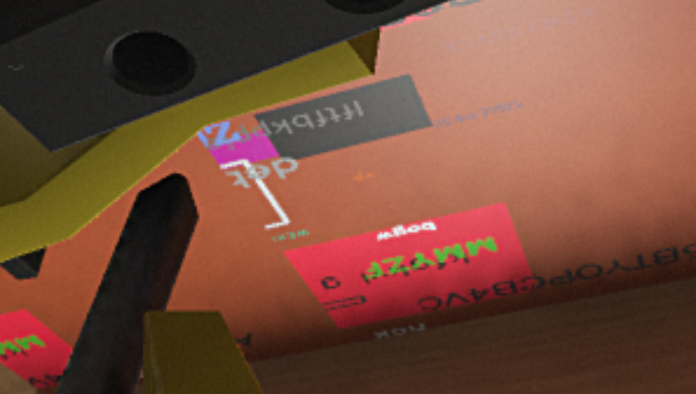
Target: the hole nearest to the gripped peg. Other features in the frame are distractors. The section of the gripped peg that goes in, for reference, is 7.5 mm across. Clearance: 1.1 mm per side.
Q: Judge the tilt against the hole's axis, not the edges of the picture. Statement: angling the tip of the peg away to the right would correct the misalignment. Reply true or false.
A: false
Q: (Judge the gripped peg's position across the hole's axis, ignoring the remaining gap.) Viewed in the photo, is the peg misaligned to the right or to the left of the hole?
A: Right
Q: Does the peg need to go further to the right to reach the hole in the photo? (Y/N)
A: N
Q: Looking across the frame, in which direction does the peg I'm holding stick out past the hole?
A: To the right.
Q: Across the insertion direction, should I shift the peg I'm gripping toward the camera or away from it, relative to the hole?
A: I should shift it toward the camera.
